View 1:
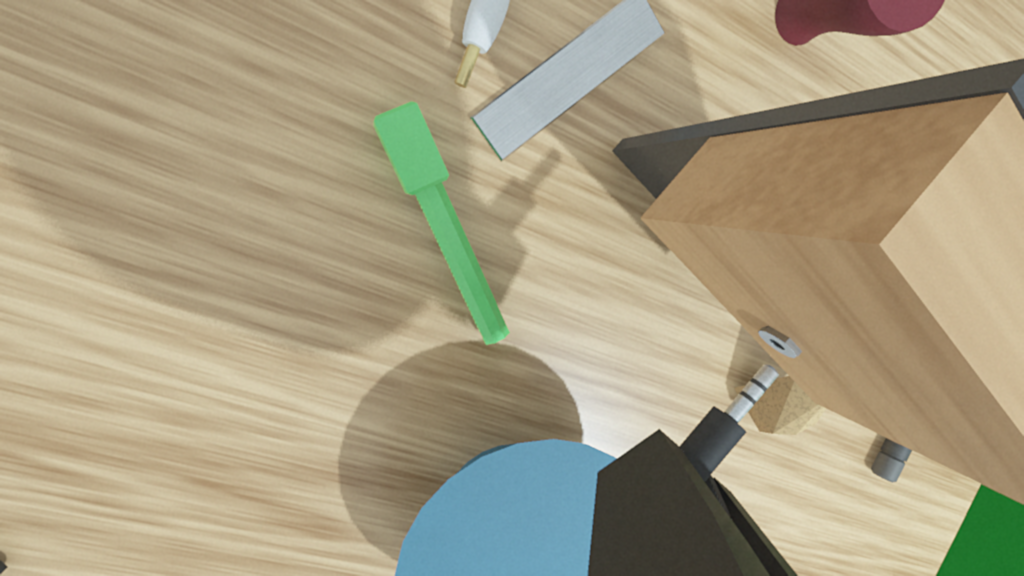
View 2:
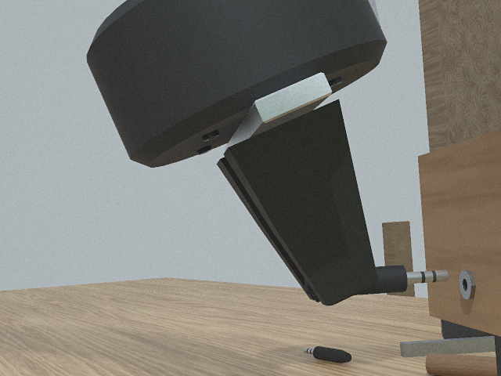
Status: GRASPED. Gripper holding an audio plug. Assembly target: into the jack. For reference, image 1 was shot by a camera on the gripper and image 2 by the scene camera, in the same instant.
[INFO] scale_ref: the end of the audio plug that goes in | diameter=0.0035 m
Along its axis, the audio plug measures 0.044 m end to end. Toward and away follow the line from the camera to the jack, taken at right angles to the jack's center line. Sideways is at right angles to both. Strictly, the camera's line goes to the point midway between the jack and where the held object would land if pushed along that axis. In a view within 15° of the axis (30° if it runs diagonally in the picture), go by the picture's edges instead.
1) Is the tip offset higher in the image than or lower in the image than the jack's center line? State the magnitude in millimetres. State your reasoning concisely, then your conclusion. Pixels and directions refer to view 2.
Tip at [447, 275], jack at [465, 284]
Gap along the axis ≈ 5.3 mm
Pushed straight in, it lands at [464, 274]
Its miss has a component of 10.6 px toward the top of the picture
Scale that way ≈ 3.31 px/mm
Offset = 10.6 / 3.31 = 3.2 mm
Answer: Higher, 3.2 mm
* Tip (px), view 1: [772, 368]
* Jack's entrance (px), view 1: [777, 344]
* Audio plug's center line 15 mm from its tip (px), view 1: [726, 422]
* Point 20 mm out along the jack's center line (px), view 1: [717, 414]
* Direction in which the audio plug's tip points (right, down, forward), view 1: [0.66, -0.75, 0.03]
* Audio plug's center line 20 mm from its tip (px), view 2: [383, 279]
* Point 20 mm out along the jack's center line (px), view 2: [401, 289]
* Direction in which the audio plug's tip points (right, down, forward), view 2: [0.99, -0.05, 0.11]
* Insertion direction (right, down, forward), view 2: [0.99, -0.05, 0.11]
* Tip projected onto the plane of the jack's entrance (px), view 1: [788, 349]
